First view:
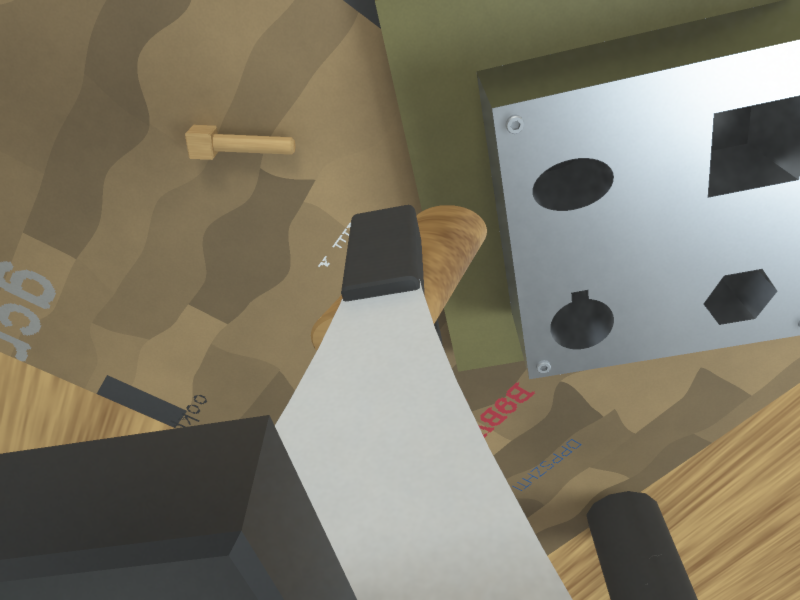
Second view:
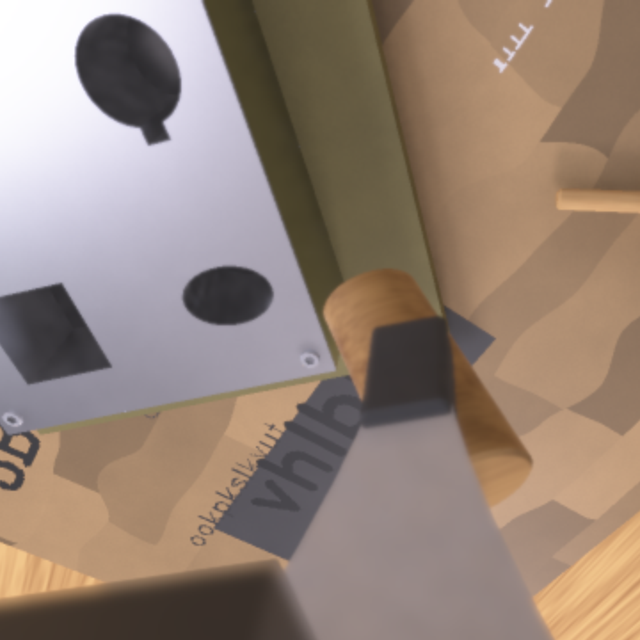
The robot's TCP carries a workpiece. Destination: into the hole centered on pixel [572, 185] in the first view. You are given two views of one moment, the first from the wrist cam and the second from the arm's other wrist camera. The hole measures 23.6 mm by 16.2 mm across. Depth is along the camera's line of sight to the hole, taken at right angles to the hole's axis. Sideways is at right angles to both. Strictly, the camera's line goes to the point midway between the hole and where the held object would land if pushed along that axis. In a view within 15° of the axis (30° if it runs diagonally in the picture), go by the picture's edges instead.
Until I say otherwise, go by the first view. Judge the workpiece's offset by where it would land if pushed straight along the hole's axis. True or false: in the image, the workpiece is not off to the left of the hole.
False
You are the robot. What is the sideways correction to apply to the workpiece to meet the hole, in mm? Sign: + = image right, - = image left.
+37 mm
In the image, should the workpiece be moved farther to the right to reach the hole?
Yes
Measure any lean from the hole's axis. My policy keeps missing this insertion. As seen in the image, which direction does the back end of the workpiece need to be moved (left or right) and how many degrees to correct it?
Right, 16 degrees
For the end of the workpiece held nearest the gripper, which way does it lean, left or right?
left
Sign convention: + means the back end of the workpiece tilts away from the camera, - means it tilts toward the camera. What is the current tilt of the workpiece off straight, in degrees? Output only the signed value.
-13
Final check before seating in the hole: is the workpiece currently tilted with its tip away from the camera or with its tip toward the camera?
It is tilted with its tip 13° away from the camera.
